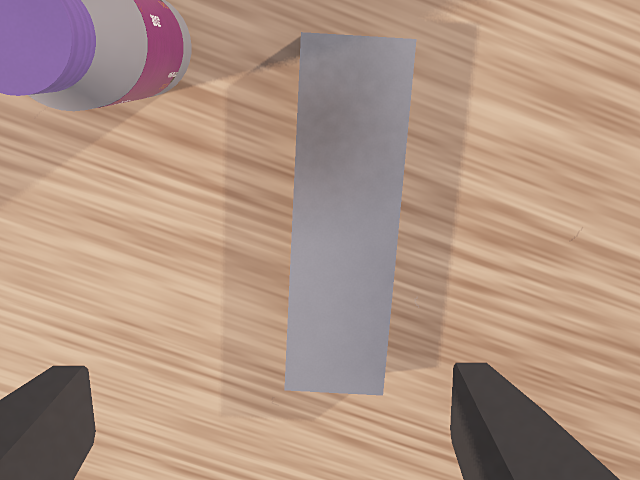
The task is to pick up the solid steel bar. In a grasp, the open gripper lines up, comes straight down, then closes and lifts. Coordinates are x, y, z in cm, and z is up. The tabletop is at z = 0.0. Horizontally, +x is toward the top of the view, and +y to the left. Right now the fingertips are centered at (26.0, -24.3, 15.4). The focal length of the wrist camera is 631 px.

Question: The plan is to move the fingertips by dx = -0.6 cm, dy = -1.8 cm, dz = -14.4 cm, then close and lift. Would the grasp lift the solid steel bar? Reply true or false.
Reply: true
